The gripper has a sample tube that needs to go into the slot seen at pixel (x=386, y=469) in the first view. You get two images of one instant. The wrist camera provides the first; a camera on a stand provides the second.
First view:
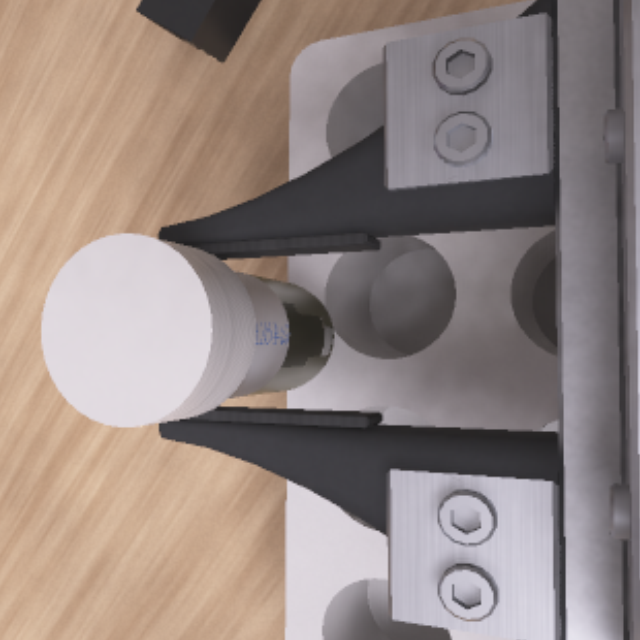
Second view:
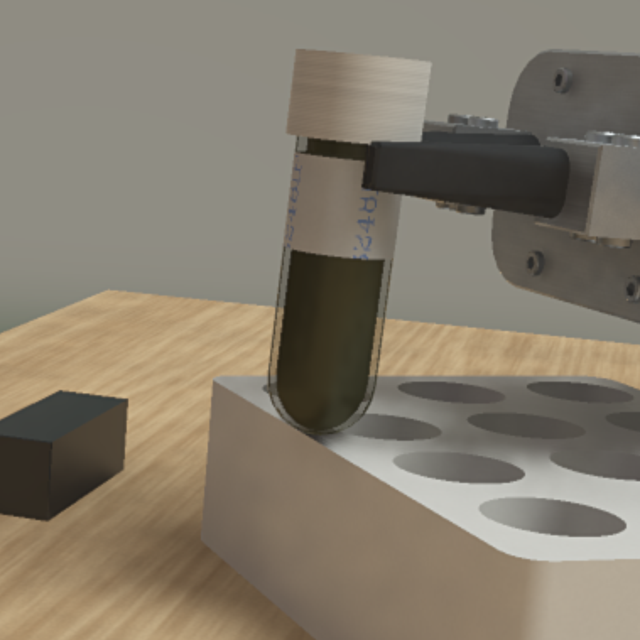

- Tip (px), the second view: [314, 432]
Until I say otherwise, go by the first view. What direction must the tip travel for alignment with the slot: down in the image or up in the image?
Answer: Down
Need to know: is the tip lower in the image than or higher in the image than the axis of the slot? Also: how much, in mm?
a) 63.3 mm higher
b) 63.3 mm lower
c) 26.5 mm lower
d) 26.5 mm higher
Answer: d
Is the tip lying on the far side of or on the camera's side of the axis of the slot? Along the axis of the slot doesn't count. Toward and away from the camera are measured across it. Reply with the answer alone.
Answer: Far side
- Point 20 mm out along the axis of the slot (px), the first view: [353, 483]
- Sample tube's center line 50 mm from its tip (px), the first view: [182, 332]
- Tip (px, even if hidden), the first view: [293, 337]
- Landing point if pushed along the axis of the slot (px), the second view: [314, 436]
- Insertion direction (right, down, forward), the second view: [-0.06, 0.97, 0.22]
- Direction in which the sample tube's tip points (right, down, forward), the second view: [-0.10, 0.97, 0.21]
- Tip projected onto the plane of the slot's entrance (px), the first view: [294, 337]
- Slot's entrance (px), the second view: [458, 467]
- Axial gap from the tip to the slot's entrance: 0.7 mm
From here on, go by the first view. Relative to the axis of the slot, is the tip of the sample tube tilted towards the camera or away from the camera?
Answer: Away
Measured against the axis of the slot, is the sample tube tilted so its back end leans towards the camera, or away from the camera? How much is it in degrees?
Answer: Towards, 2°
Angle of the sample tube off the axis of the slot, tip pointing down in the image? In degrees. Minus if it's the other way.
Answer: 0
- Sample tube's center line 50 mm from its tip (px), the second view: [350, 158]
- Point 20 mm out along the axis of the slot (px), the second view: [470, 354]
